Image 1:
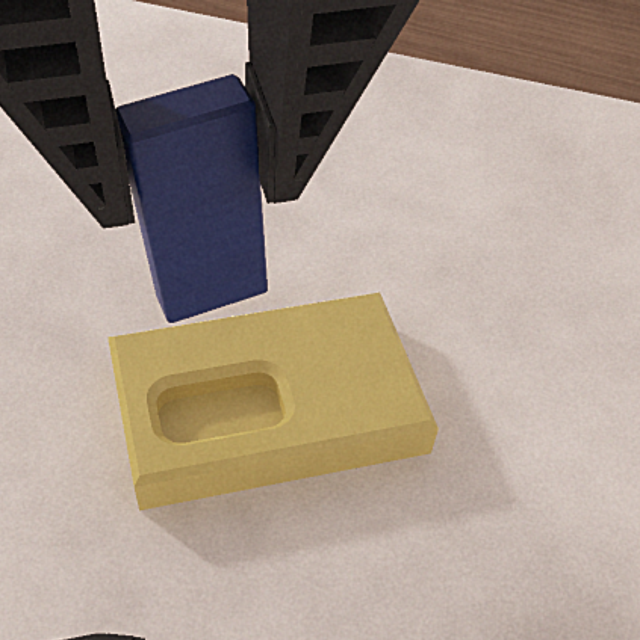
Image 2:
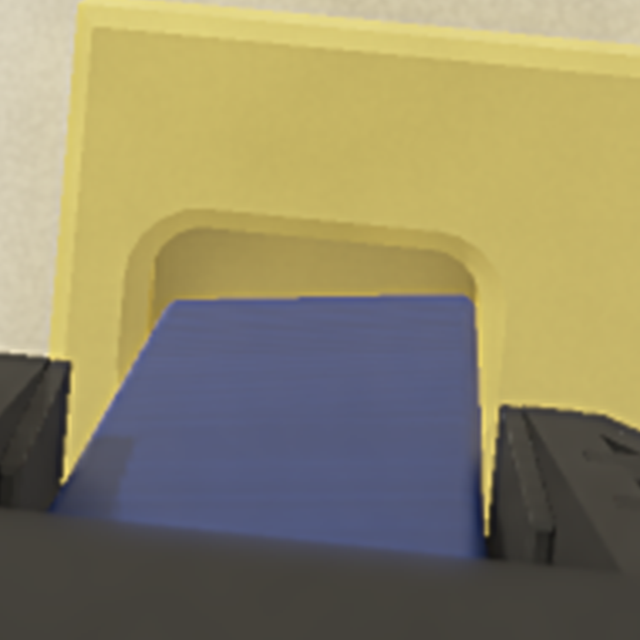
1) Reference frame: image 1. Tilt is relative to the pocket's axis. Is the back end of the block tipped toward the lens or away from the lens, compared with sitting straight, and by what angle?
Toward the lens, 2°

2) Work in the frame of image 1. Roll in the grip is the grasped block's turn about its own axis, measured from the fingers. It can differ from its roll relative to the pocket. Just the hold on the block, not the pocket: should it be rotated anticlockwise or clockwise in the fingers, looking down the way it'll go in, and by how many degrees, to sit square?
Clockwise, 8°

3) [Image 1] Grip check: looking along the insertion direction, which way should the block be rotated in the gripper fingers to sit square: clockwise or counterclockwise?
Clockwise

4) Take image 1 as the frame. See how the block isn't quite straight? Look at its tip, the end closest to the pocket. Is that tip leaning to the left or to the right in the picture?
Right

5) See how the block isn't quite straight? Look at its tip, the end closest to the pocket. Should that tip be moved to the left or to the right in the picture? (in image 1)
Left

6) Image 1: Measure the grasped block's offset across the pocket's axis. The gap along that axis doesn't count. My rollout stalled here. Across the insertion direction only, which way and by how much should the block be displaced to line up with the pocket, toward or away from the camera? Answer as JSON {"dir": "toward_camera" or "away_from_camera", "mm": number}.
{"dir": "toward_camera", "mm": 6.0}

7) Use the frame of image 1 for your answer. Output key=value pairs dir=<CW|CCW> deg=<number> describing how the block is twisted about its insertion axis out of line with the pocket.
dir=CCW deg=8

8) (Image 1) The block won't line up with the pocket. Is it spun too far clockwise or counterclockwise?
It's spun 8° too far counterclockwise.
